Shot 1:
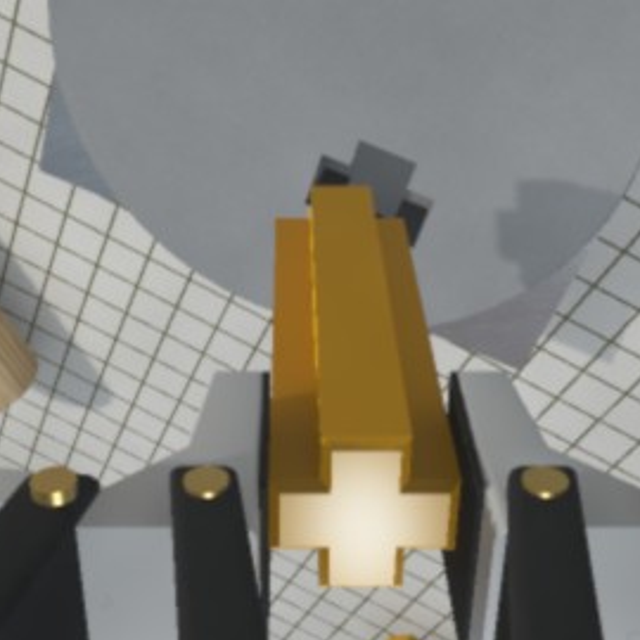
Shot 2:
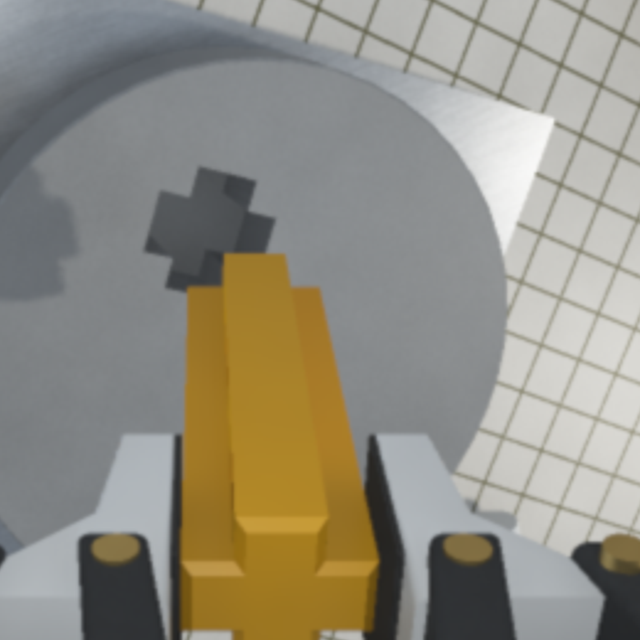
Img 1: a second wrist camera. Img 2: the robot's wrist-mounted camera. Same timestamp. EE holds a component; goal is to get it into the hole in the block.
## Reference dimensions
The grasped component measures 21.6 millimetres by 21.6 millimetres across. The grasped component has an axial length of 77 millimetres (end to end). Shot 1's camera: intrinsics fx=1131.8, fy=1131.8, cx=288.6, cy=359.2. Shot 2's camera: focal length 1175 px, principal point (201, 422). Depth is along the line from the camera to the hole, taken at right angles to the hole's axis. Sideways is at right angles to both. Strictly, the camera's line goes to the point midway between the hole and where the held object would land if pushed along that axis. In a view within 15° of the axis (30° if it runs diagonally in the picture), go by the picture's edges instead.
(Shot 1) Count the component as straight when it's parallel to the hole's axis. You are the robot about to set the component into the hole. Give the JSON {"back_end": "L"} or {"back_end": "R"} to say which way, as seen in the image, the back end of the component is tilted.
{"back_end": "R"}
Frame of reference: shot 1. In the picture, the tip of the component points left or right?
left
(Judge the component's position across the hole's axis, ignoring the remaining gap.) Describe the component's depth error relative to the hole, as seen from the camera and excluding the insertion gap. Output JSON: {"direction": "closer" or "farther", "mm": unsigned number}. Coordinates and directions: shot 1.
{"direction": "closer", "mm": 6.1}
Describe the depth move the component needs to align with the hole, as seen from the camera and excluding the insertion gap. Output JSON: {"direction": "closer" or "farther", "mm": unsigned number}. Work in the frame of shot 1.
{"direction": "farther", "mm": 6.1}
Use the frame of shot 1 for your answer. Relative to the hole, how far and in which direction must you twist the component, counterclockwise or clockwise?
Twist it 17.6° clockwise.
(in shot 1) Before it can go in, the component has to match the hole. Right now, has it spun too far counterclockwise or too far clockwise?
counterclockwise
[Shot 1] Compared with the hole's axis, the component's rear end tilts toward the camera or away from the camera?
toward
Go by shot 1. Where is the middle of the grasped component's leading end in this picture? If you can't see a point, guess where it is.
(338, 242)
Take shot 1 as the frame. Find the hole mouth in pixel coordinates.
(368, 202)
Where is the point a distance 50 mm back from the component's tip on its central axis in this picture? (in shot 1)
(352, 396)
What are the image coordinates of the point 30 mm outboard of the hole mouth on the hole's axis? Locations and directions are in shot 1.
(330, 282)
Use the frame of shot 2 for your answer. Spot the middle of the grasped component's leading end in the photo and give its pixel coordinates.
(252, 311)
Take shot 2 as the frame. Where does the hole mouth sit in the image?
(210, 234)
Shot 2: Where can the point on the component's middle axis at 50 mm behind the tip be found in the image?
(267, 473)
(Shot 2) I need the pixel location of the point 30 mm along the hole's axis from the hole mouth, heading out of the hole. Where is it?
(262, 280)
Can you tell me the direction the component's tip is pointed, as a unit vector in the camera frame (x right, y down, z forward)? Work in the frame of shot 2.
[0.00, -0.50, 0.86]
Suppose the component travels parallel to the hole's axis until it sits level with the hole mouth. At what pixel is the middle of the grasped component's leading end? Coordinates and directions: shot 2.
(208, 268)
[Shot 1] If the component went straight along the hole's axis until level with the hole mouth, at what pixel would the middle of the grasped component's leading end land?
(372, 172)
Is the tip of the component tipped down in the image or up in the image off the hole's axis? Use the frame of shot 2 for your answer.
up
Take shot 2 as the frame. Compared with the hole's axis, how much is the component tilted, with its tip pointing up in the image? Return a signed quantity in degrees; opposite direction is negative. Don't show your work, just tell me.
6.5
